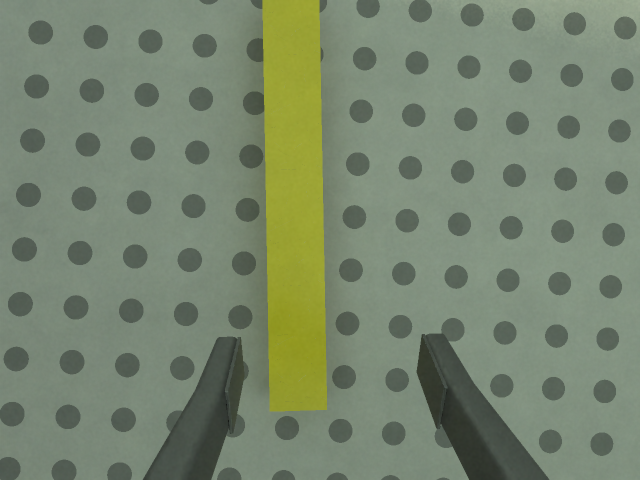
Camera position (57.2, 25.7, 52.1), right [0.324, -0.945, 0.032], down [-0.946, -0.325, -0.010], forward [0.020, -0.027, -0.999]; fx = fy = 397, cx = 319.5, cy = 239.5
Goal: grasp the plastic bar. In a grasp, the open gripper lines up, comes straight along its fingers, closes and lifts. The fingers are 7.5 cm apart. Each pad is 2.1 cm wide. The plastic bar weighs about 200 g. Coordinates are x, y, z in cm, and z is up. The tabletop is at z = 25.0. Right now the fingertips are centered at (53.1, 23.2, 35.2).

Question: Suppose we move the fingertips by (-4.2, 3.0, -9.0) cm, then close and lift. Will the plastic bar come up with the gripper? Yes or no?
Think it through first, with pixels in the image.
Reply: Open fingertips: (200, 364) and (316, 362)
Their height above the table: 1.2 cm
Way in: a finger hits the plastic bar at (326, 393).
Answer: No

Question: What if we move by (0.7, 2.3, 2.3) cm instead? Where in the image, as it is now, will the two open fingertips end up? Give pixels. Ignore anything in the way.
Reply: (179, 336) and (384, 333)

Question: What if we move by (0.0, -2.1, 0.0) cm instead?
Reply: (290, 372) and (465, 369)
